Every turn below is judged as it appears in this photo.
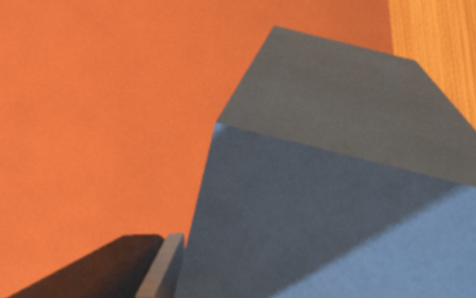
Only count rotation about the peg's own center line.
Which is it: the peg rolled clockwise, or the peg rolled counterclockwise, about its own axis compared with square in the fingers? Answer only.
clockwise
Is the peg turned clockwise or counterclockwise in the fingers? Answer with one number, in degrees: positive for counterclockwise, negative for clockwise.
-17
